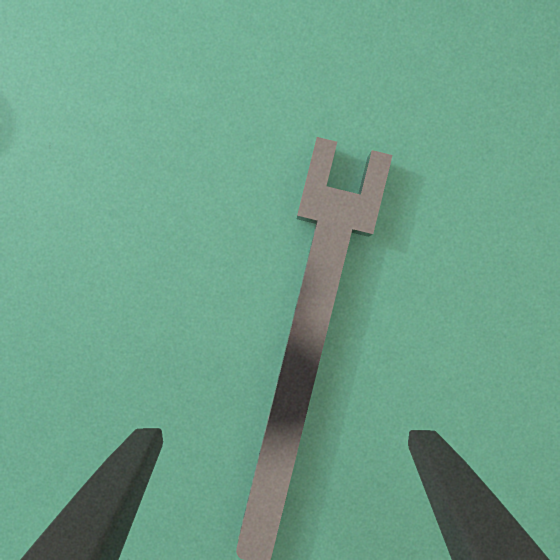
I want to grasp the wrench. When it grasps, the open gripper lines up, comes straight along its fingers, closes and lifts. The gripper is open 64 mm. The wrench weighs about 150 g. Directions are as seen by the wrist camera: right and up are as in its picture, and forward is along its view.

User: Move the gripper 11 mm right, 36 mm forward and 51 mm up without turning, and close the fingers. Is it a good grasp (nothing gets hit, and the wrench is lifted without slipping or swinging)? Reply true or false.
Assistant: false

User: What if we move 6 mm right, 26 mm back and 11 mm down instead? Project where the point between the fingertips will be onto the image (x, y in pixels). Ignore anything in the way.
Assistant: (317, 551)

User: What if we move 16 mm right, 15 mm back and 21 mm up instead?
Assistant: (359, 371)

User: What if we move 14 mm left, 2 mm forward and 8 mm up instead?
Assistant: (231, 402)

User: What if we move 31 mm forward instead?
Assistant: (283, 399)

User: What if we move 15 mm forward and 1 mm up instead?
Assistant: (284, 411)

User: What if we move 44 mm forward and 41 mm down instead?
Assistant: (283, 497)
